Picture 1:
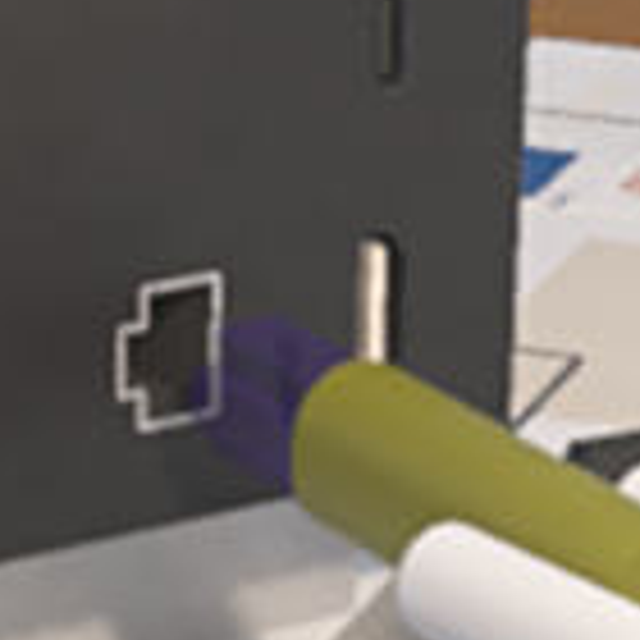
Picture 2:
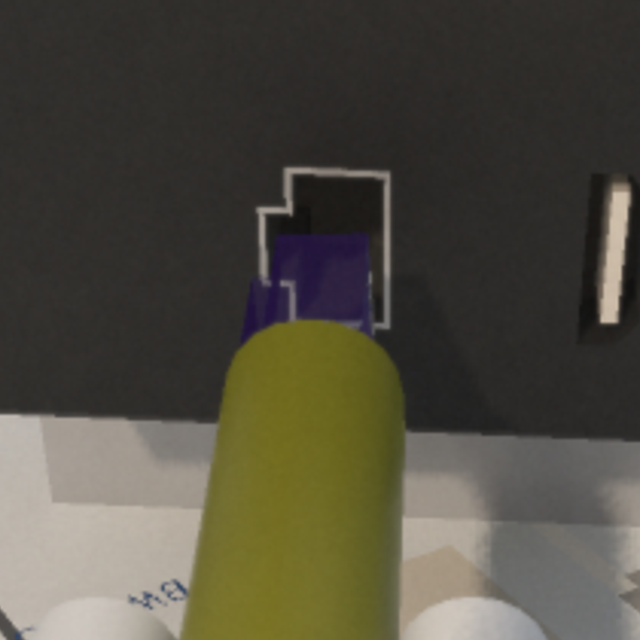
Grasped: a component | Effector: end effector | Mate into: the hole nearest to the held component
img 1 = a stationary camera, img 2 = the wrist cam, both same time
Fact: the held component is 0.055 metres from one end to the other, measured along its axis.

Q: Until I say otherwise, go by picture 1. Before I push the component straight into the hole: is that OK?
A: Not yet. Swing the component's rear end 2° up in the image and 3° toward the camera, pivoting on its leading end. Roll it 3° clockwise, as seen from its rear end. Then push it straight in.
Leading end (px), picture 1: [242, 382]
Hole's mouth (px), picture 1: [179, 351]
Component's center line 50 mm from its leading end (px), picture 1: [609, 591]
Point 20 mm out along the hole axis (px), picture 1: [309, 417]
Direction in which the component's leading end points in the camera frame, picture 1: [-0.59, -0.40, 0.70]
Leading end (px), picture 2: [328, 304]
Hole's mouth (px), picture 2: [339, 250]
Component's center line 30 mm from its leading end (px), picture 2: [303, 545]
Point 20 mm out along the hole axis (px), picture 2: [318, 369]
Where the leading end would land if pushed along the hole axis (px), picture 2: [338, 248]
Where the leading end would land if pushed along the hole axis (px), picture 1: [178, 349]

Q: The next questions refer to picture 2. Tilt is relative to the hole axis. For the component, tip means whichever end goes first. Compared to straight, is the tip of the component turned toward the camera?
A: Yes

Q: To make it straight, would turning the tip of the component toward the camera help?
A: No
